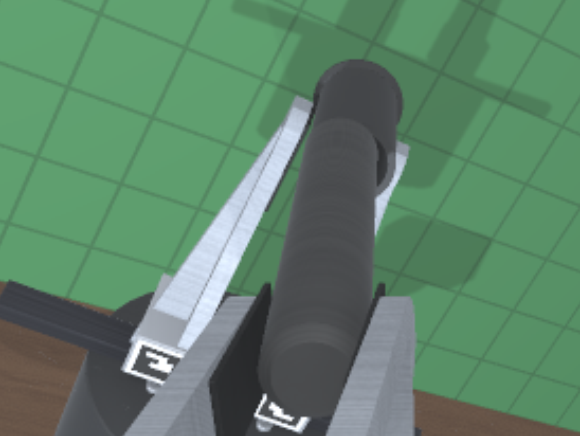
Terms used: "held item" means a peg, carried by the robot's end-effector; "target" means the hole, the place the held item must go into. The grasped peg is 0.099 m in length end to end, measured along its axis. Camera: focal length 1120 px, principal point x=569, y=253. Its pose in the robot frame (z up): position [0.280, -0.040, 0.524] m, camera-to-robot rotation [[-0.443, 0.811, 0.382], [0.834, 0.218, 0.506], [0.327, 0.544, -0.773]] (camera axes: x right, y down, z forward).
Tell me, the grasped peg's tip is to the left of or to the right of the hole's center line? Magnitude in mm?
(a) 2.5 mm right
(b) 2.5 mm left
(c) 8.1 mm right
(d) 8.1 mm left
b
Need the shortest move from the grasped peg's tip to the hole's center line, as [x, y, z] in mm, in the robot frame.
[3.1, 3.2, 1.0]
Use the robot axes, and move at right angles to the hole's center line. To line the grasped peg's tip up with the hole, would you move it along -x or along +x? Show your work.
Move right ≈ 2.5 mm, along [-0.24, 0.94, 0.23]
Move to the far side ≈ 3.8 mm, along [0.97, 0.23, 0.11]
x: 2.5 × -0.24 + 3.8 × 0.97 = 3.1 mm
Final answer: +x
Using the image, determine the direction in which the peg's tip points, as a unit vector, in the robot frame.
[0.07, 0.25, -0.97]
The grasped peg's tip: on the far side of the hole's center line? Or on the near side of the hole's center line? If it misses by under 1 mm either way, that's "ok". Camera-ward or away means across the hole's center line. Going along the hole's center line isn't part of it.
near side
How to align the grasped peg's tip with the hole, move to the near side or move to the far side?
far side
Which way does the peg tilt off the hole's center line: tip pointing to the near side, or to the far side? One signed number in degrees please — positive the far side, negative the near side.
1
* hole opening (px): x=350, y=163
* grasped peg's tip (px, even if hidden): x=341, y=149
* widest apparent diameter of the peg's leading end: 54 px
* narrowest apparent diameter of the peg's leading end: 50 px
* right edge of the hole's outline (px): x=387, y=168
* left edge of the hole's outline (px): x=313, y=157
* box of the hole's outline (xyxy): [313, 128, 387, 196]
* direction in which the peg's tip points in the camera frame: [-0.14, -0.42, 0.90]
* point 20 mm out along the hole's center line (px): x=346, y=197
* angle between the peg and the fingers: 8°
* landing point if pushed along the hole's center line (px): x=342, y=145
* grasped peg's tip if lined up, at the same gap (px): x=350, y=166
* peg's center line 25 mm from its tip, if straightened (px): x=335, y=191
